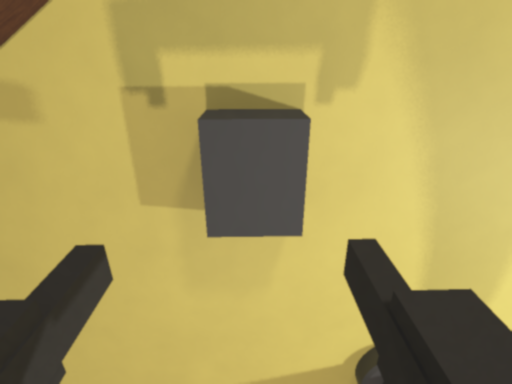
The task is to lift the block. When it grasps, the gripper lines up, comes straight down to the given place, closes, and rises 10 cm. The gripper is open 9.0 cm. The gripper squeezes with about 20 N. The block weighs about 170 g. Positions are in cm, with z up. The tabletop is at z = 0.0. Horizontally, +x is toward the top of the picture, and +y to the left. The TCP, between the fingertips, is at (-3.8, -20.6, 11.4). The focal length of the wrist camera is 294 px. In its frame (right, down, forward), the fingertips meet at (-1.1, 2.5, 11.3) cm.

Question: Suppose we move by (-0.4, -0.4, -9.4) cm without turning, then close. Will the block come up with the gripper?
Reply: Yes.
